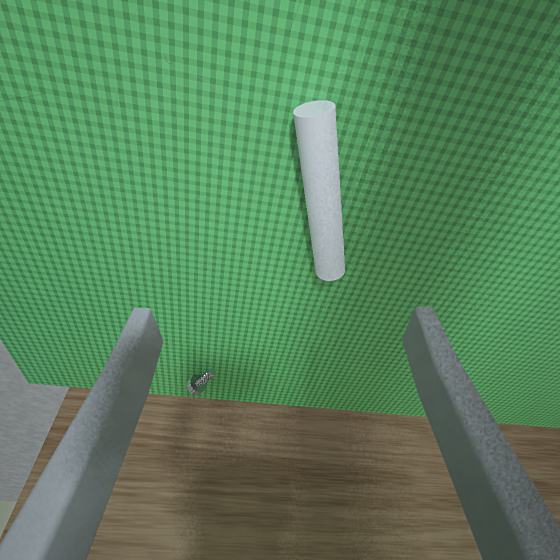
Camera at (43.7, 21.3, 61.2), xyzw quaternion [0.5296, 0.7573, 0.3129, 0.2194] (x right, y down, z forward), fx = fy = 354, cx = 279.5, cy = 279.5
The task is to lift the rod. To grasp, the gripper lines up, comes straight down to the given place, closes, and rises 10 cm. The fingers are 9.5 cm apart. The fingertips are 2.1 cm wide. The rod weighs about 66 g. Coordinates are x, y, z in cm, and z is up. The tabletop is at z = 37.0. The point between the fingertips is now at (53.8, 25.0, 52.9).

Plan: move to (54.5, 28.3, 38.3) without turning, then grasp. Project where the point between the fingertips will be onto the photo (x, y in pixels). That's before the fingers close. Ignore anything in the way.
(320, 177)

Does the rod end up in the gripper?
Yes

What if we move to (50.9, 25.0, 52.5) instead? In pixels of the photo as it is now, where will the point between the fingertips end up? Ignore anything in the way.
(311, 267)

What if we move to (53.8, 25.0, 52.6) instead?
(282, 320)

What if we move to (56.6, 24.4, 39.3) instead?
(258, 192)

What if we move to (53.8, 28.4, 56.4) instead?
(376, 431)

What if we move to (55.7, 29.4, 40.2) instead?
(330, 210)

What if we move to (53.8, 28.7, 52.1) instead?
(364, 329)

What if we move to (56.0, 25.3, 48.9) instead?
(270, 288)
